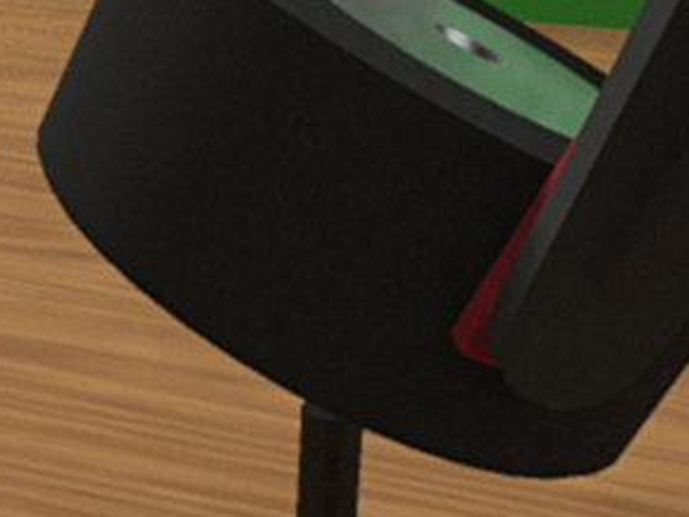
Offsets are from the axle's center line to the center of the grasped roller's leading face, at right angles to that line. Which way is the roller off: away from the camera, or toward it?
toward

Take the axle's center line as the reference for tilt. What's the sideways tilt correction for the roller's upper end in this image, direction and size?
Left, 26°
